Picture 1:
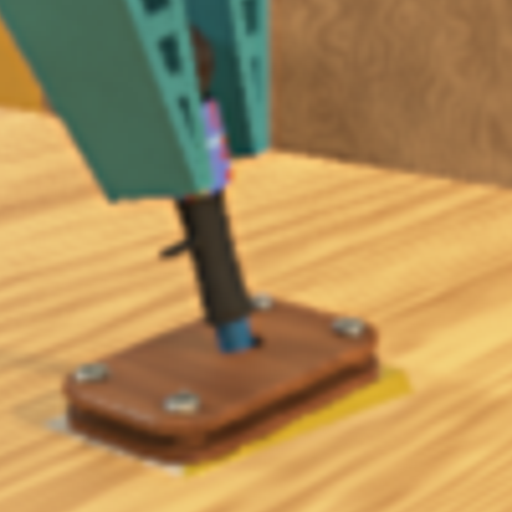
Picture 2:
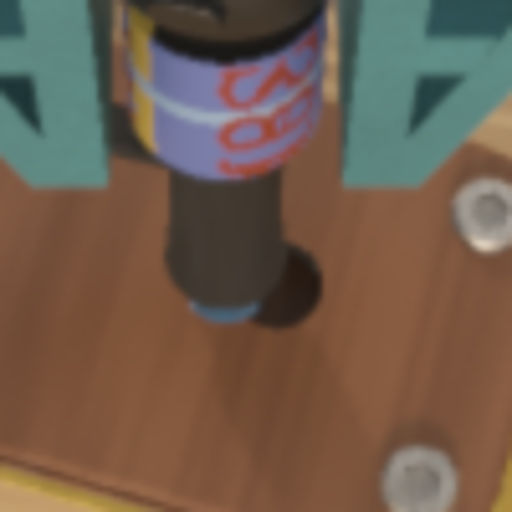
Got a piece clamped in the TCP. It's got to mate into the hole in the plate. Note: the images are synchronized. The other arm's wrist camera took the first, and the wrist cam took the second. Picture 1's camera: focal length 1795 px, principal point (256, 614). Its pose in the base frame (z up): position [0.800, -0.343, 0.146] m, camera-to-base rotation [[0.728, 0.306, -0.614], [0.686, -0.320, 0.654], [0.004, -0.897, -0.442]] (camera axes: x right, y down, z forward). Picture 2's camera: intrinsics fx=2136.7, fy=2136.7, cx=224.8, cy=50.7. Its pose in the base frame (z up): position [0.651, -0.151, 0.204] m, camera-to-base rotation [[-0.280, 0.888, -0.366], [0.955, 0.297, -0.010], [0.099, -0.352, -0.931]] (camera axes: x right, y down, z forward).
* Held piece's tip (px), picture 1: (236, 347)
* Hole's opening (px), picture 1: (244, 341)
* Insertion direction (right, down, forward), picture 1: [0.06, 0.87, 0.50]
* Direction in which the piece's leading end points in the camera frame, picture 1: [0.23, 0.88, 0.42]
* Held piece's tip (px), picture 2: (225, 289)
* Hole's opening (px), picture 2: (277, 284)
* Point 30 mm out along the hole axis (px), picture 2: (297, 139)
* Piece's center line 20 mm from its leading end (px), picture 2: (225, 143)
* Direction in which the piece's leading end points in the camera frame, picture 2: [0.00, 0.54, 0.84]
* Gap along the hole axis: 0.6 mm
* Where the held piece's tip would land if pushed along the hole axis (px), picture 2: (225, 291)
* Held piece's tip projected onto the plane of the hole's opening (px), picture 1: (236, 350)
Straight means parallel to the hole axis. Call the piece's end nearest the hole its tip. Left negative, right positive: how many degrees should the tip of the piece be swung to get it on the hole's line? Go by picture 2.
-2°
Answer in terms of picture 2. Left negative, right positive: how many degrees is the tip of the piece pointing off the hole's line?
2°
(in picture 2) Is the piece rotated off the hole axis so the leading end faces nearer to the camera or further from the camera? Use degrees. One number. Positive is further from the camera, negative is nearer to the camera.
-11
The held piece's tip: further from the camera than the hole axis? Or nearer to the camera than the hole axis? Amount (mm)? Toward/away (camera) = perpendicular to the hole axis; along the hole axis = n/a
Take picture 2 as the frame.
0.9 mm nearer
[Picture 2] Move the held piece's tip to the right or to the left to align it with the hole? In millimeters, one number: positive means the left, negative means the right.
-3.6
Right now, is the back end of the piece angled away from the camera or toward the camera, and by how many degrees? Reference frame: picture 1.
Away from the camera, 4 degrees
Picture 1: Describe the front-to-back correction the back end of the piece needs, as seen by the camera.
Leaning toward the camera
